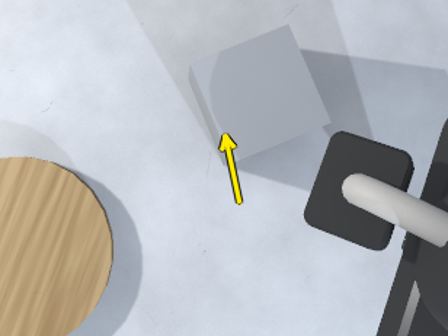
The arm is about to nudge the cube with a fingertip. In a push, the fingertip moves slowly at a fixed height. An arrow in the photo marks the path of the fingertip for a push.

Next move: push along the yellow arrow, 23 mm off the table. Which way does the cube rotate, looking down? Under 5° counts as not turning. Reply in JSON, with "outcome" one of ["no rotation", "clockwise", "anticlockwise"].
{"outcome": "clockwise"}
